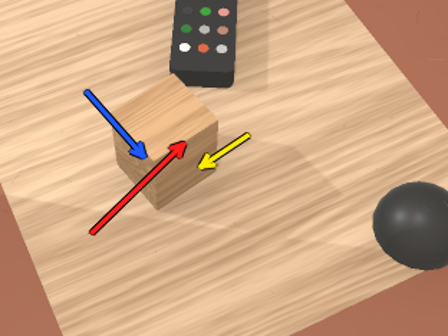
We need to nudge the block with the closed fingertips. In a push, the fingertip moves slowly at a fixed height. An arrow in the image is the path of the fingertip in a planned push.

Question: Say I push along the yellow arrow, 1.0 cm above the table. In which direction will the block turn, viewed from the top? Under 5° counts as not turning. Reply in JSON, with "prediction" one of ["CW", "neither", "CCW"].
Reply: {"prediction": "CW"}
